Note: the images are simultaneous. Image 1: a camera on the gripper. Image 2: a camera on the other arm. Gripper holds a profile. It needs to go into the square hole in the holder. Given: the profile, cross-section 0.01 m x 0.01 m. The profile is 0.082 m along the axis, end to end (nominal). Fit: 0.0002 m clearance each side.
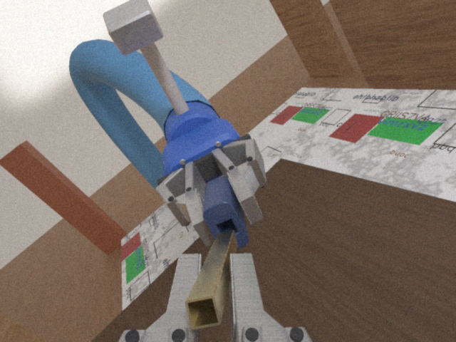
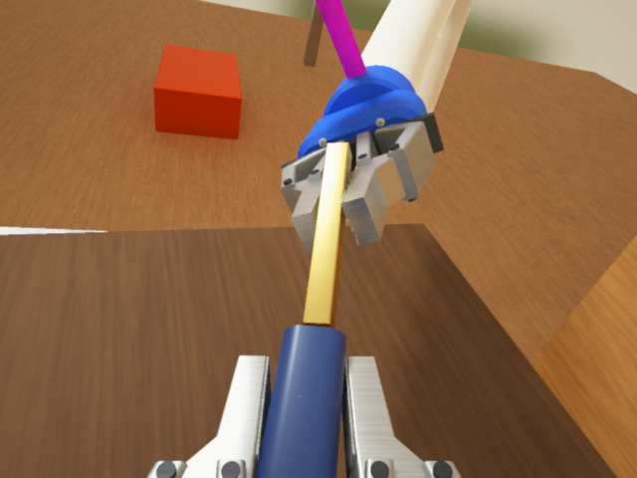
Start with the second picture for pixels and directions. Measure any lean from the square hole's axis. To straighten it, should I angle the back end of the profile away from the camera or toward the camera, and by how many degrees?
Away from the camera, 17 degrees
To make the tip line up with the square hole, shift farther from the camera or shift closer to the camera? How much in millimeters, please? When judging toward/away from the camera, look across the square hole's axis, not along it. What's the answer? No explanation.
0 mm
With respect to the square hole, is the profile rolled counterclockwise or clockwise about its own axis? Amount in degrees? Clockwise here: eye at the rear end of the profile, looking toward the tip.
Clockwise, 10°
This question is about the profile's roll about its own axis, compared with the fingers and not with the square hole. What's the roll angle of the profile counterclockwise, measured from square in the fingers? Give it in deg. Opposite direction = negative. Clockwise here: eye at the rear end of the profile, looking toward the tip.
14
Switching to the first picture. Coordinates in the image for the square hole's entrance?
(227, 229)
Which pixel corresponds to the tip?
(227, 239)
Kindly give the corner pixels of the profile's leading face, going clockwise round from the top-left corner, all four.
(217, 233), (233, 229), (237, 246), (221, 249)
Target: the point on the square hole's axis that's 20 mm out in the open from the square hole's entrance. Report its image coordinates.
(228, 247)
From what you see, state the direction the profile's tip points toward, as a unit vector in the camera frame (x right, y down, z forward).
[0.10, -0.08, 0.99]
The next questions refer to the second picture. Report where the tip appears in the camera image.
(318, 327)
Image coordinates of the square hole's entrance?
(314, 357)
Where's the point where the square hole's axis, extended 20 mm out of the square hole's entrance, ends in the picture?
(320, 309)
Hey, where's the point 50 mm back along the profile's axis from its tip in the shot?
(332, 210)
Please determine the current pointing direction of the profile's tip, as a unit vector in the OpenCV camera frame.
[-0.11, 0.87, -0.47]
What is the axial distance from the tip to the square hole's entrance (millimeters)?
12 mm
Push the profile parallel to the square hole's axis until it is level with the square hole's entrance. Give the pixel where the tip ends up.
(314, 356)
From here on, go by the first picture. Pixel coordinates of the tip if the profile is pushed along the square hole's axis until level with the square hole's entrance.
(226, 229)
